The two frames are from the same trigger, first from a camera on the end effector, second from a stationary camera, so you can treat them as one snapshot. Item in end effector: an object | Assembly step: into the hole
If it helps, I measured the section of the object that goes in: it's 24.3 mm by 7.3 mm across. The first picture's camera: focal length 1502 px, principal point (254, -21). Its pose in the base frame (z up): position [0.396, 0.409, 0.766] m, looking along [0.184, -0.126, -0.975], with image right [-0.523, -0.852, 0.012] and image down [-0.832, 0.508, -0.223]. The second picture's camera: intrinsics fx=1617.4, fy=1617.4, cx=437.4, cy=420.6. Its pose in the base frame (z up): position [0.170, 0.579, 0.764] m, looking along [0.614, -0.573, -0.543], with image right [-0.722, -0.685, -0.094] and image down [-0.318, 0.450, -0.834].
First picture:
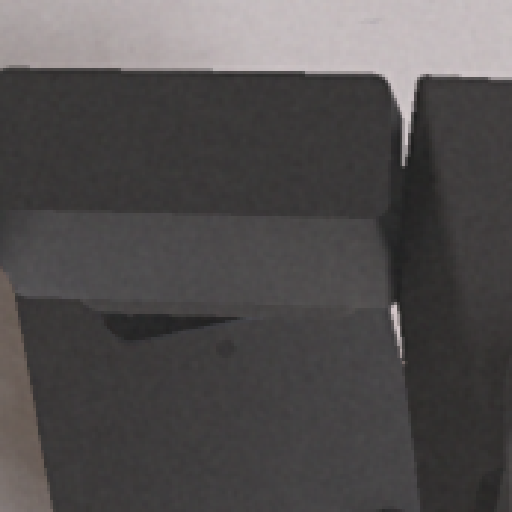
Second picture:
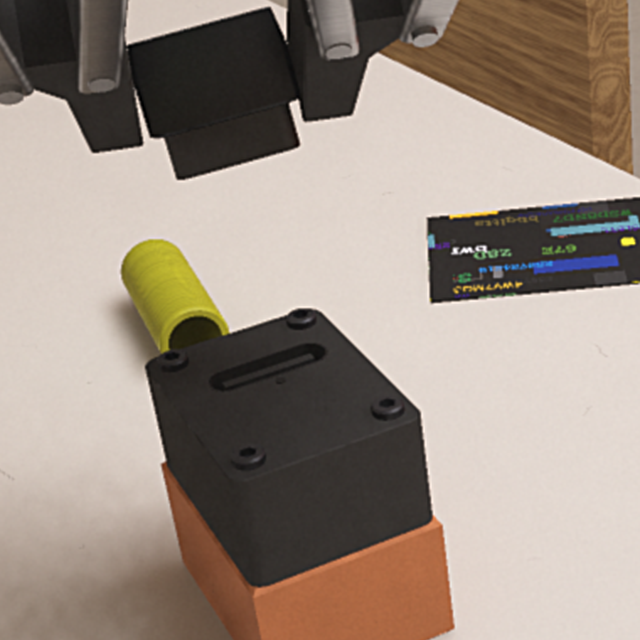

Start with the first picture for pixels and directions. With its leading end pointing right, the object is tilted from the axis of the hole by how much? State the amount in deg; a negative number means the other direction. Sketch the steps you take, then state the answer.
Leading end at (220, 272)
20 mm back along its center line: (193, 175)
If it were straight, that would be at (217, 262)
The difference has a component of 25.4 px left
At about 14.67 px/mm, that's 25.4 / 14.67 = 1.7 mm
Its top leans asin(1.7 / 20) = 5° that way, so its leading end points right
Answer: 5
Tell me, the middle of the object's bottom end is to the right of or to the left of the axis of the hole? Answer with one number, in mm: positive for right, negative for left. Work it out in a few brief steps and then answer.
Leading end at (220, 272), hole at (212, 286)
Gap along the axis ≈ 44.7 mm
Pushed straight in, it lands at (225, 285)
Its miss has a component of 12.4 px right
Scale that way ≈ 9.14 px/mm
Offset = 12.4 / 9.14 = 1.4 mm
Answer: 1.4
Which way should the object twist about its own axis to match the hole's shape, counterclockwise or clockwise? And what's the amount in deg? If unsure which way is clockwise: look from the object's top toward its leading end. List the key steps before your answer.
Across its leading end, its midline runs from (73, 268) to (371, 276)
Matched to the hole, that would run from (73, 305) to (366, 239)
So it's rolled about 15° clockwise
Answer: Counterclockwise, 15°
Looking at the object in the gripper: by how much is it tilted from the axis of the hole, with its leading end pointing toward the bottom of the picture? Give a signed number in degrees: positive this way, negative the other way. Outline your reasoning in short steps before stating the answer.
Leading end at (220, 272)
20 mm back along its center line: (193, 175)
If it were straight, that would be at (217, 262)
The difference has a component of 87.9 px toward the top of the picture
At about 14.82 px/mm, that's 87.9 / 14.82 = 5.9 mm
Its top leans asin(5.9 / 20) = 17° that way, so its leading end points toward the bottom of the picture
Answer: 17
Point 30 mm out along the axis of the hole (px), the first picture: (207, 278)
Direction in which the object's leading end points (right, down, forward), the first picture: [0.08, 0.50, 0.86]
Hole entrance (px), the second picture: (267, 366)
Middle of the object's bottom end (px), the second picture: (239, 162)
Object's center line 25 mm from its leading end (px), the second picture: (200, 31)
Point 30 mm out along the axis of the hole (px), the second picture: (244, 234)
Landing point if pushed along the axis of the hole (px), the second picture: (274, 365)
